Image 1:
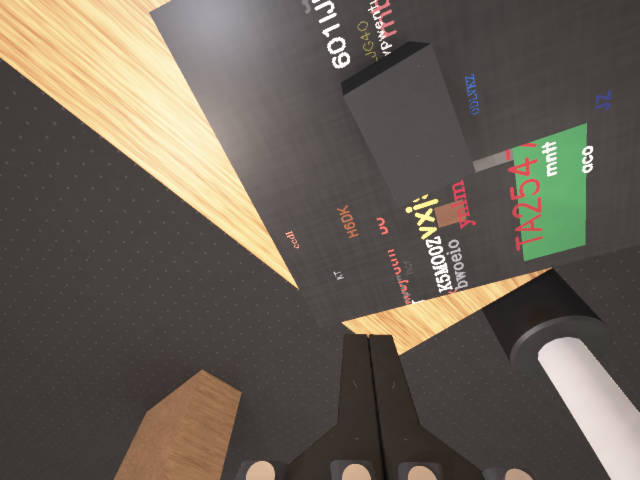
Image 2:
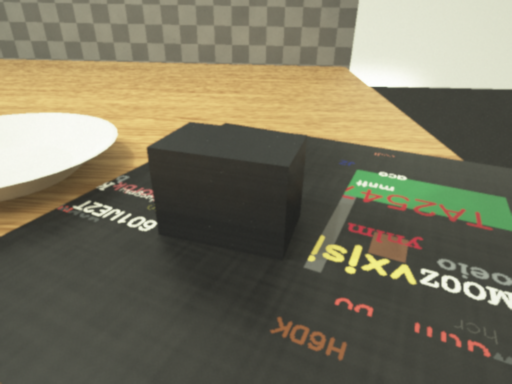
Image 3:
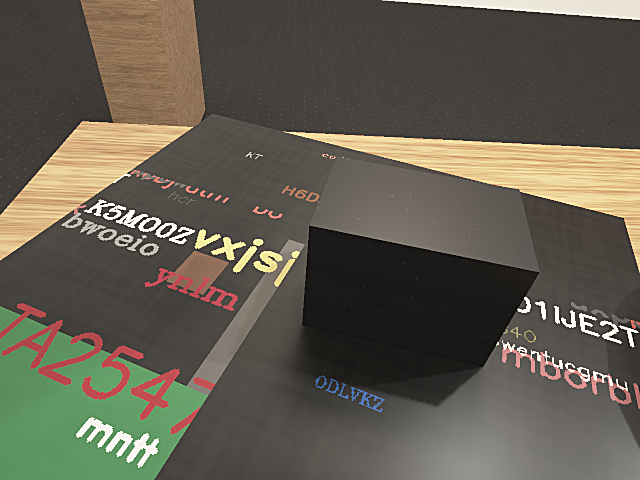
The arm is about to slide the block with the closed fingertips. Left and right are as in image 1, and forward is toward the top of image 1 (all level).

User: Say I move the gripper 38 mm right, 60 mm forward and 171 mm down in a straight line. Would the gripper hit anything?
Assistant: Yes
